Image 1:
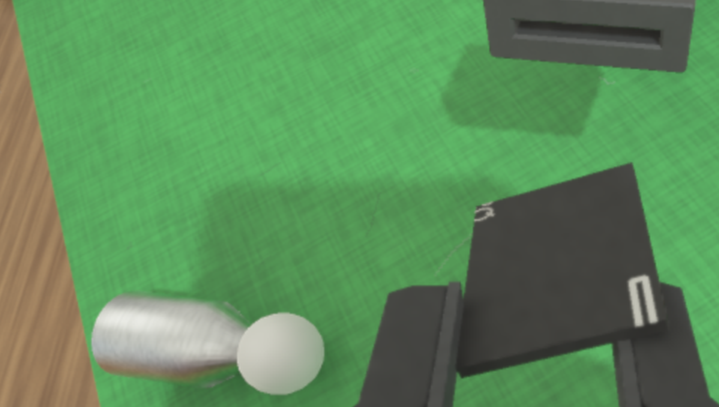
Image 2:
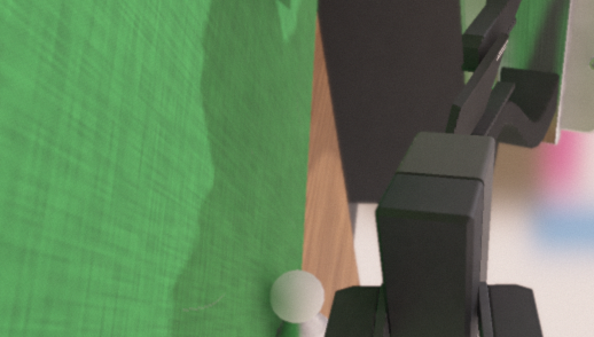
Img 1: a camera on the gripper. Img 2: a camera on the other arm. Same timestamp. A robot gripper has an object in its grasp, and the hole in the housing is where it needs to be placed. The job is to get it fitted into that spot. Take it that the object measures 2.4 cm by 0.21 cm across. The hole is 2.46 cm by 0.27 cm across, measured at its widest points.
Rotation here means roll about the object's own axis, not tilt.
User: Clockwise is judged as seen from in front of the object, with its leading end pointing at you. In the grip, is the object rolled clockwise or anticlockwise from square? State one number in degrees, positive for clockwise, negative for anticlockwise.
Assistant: 17.4
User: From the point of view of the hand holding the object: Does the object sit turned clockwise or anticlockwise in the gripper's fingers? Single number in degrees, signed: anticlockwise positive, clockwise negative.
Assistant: 17.4
